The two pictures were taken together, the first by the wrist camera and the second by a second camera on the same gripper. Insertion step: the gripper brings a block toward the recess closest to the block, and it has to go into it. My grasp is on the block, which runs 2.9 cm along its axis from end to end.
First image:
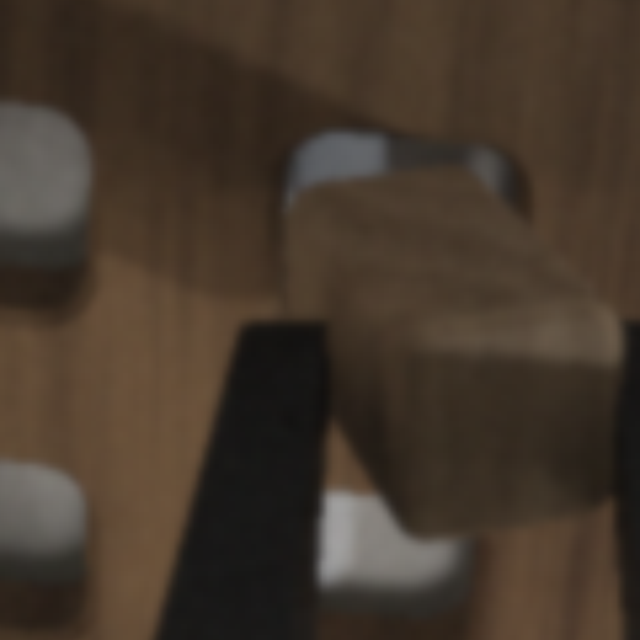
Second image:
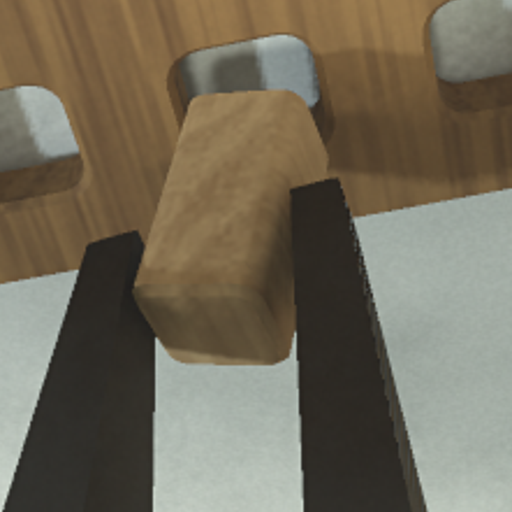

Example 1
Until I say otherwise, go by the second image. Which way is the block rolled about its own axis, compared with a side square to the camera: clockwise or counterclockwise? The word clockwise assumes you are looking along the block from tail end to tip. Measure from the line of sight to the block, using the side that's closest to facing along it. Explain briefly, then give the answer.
Across its tip, its midline runs from x=211, y=130 to x=311, y=124
Square to the camera, that would run from x=209, y=114 to x=312, y=141
So it's rolled about 27° counterclockwise
Final answer: counterclockwise
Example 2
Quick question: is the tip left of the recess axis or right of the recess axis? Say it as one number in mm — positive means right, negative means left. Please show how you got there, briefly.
Tip at x=260, y=127, recess at x=251, y=104
Gap along the axis ≈ 4.1 mm
Pushed straight in, it lands at x=258, y=108
Its miss has a component of 6.7 px right
Scale that way ≈ 7.87 px/mm
Offset = 6.7 / 7.87 = 0.9 mm
Final answer: 0.9
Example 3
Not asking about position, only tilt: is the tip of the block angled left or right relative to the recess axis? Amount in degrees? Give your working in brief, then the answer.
Tip at x=260, y=127
20 mm back along its center line: x=227, y=261
If it were straight, that would be at x=270, y=237
The difference has a component of 46.2 px left
At about 8.91 px/mm, that's 46.2 / 8.91 = 5.2 mm
Its tail end leans asin(5.2 / 20) = 15° that way, so its tip points right
Final answer: right, 15°
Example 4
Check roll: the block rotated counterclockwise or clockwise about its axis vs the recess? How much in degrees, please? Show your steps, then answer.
Across its tip, its midline runs from x=211, y=130 to x=311, y=124
Matched to the recess, that would run from x=210, y=127 to x=312, y=128
So it's rolled about 5° counterclockwise
Final answer: counterclockwise, 5°
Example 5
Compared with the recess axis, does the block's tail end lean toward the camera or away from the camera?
away
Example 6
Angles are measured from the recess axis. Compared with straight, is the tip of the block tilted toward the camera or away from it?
The tip is tilted 12° toward the camera.
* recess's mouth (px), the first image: x=397, y=250
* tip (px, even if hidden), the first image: x=386, y=266
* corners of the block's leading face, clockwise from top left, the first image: x=293, y=192, x=470, y=170, x=474, y=337, x=302, y=361
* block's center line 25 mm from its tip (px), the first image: x=490, y=402
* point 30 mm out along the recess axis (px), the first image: x=383, y=478
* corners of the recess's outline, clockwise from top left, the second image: x=167, y=61, x=307, y=33, x=331, y=145, x=199, y=170
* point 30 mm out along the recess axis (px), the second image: x=266, y=271
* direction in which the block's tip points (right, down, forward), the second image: [0.21, -0.70, 0.69]
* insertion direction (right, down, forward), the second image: [-0.04, -0.54, 0.84]
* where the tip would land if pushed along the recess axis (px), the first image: x=387, y=240
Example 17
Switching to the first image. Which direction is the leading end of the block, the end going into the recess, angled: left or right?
left
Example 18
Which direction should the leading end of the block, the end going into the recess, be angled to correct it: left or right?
right
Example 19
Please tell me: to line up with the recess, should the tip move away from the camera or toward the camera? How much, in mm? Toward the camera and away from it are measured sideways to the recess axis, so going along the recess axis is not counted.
away, 0.8 mm
